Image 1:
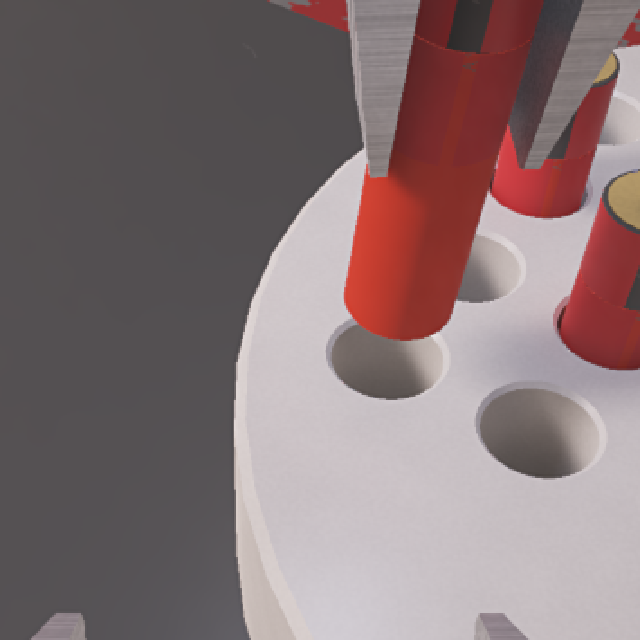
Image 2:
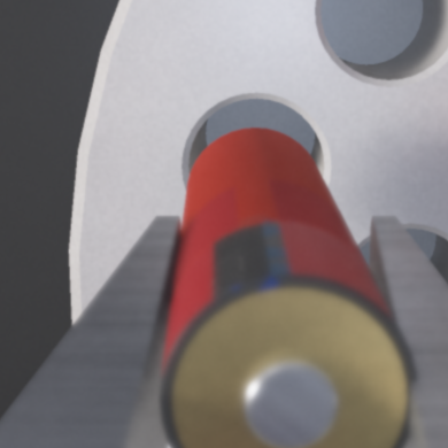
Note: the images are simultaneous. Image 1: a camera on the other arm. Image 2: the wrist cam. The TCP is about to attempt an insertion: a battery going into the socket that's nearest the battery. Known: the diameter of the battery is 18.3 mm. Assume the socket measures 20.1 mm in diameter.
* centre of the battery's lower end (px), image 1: [397, 302]
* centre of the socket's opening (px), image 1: [387, 354]
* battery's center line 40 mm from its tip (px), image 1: [449, 83]
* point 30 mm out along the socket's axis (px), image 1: [407, 214]
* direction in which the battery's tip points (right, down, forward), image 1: [-0.08, 0.56, 0.82]
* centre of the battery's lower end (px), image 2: [254, 194]
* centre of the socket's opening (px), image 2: [256, 167]
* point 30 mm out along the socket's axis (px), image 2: [251, 208]
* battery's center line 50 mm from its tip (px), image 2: [277, 325]
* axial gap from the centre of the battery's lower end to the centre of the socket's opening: 13.4 mm
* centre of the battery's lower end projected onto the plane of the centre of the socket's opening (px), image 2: [256, 177]
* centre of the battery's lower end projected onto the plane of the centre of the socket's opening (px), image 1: [389, 360]

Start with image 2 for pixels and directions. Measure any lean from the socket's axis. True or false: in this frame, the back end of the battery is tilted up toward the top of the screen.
False

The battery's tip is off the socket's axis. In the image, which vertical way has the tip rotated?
Up

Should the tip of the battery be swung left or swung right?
It should be swung right.

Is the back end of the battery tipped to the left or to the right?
right

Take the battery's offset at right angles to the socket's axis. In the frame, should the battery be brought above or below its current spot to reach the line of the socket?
Above
